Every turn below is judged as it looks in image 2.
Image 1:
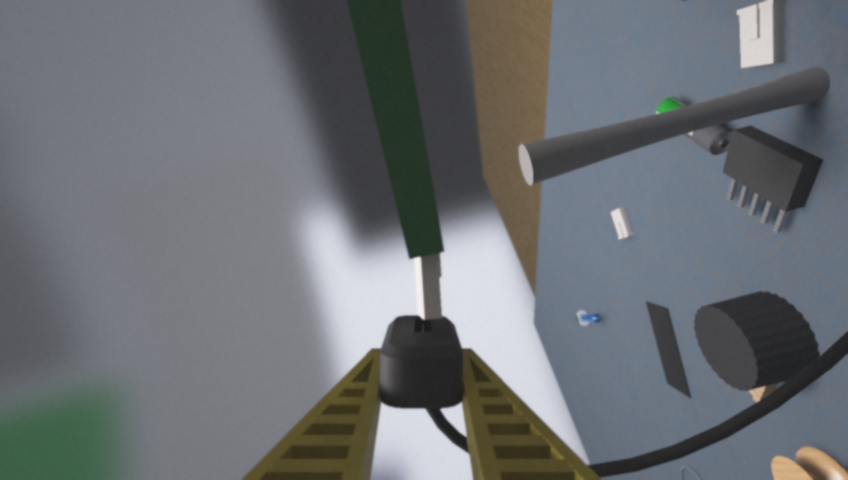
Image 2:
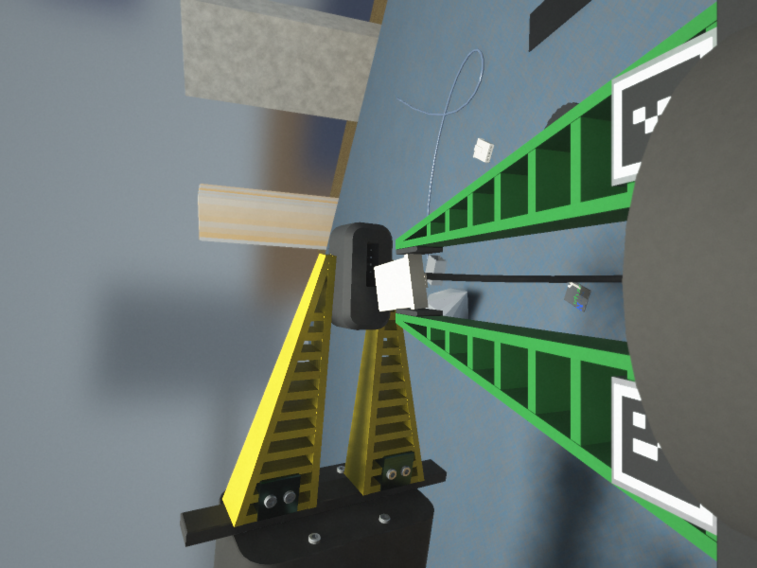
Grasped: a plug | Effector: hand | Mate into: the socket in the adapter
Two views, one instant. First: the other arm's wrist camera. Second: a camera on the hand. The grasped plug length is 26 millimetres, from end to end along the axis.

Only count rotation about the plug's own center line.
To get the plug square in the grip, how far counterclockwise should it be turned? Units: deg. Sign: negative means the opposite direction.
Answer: -4
